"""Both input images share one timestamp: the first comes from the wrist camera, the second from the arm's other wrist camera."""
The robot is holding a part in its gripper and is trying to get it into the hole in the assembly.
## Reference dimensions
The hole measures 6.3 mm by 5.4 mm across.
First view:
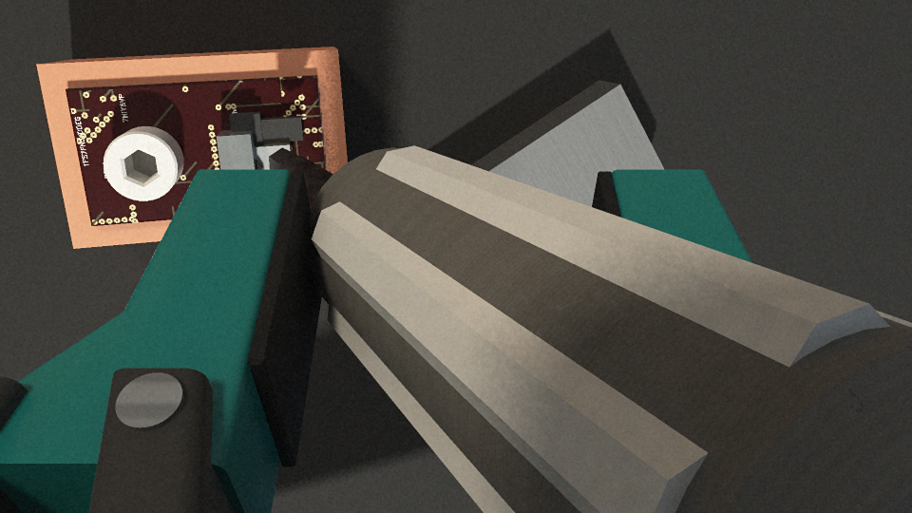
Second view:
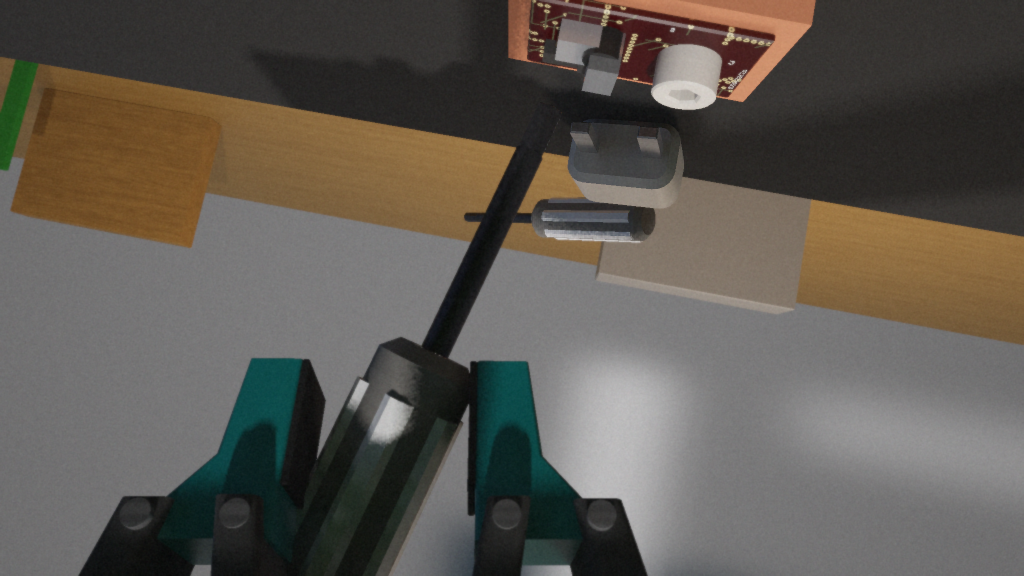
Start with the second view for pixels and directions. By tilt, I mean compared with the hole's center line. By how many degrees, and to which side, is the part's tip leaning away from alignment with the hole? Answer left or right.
14 degrees, right
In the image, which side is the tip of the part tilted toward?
Right
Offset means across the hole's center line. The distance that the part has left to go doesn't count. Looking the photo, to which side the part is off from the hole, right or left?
Left
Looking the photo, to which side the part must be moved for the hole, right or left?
Right
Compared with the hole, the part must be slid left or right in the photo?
Right
